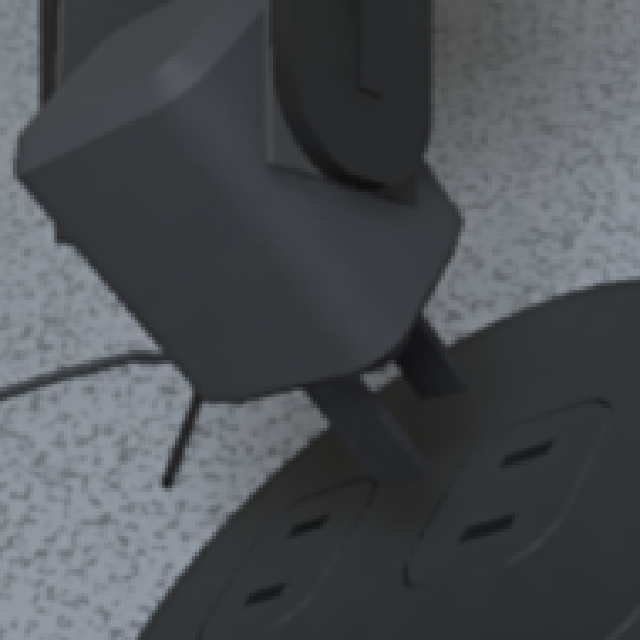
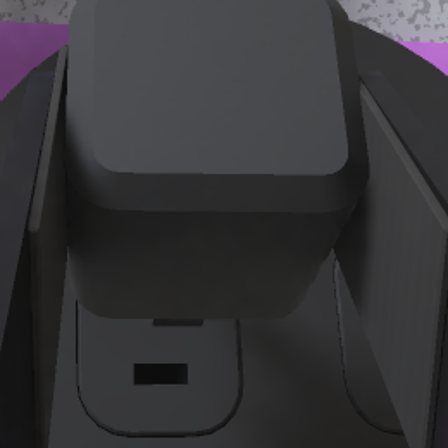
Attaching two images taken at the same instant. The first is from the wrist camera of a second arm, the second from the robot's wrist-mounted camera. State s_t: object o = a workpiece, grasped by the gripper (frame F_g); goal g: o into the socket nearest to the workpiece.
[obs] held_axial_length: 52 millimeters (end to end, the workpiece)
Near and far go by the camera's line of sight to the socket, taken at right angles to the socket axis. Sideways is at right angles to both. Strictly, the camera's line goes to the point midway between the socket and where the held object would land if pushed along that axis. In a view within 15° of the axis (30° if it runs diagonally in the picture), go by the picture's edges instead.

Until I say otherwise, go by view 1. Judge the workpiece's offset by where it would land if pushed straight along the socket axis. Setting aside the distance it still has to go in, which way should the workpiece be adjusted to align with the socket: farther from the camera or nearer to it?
Farther

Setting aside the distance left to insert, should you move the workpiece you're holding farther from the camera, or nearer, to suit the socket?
Farther

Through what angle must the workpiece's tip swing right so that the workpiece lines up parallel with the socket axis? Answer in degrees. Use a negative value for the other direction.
0.6

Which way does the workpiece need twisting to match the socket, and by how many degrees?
Counterclockwise, 1.8°

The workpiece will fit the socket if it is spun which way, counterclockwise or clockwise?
counterclockwise

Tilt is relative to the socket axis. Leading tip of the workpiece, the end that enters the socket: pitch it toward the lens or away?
Toward the lens
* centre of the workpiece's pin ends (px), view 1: (427, 434)
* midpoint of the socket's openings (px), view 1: (507, 490)
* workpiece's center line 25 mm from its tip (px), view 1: (295, 260)
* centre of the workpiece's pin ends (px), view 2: (175, 273)
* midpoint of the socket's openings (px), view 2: (159, 326)
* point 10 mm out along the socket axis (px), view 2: (173, 313)
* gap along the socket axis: 12.4 mm
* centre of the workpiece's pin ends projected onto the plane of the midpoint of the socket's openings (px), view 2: (157, 292)
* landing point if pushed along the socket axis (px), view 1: (492, 518)
